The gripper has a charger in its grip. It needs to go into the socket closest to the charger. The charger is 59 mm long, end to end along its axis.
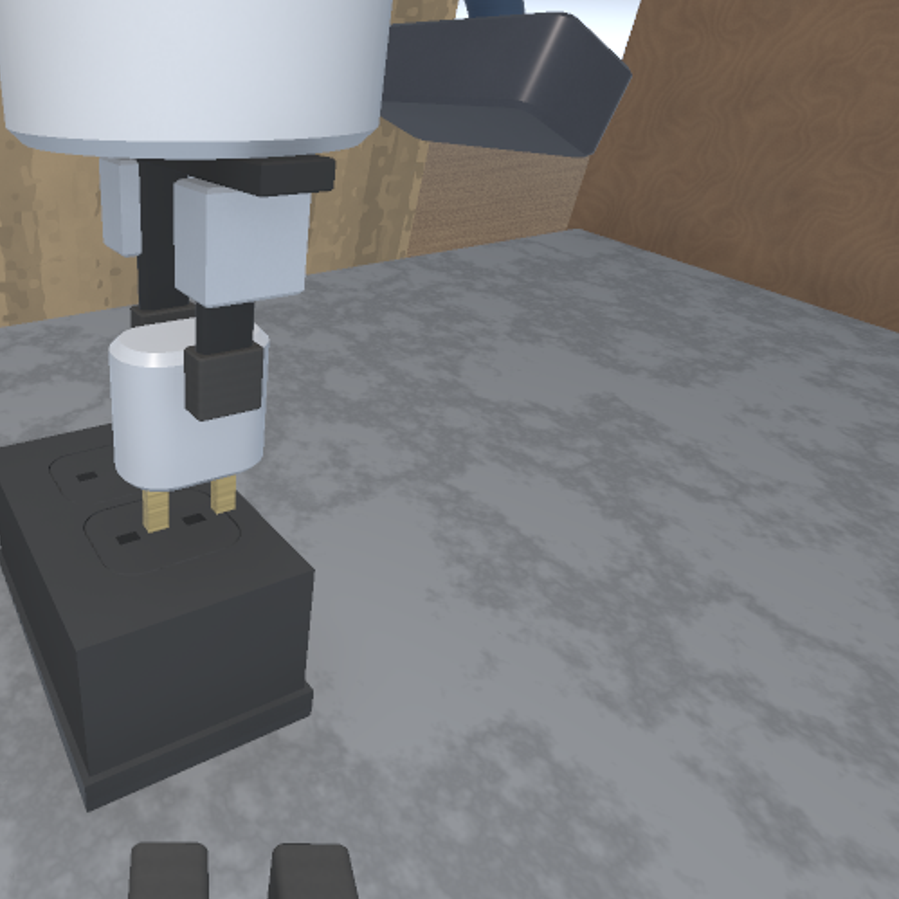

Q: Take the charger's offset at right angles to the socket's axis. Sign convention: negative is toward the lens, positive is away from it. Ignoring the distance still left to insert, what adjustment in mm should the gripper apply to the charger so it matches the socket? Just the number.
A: 3.7
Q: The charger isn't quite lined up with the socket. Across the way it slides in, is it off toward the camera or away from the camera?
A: toward
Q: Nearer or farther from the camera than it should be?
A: nearer
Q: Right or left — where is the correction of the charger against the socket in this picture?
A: Left
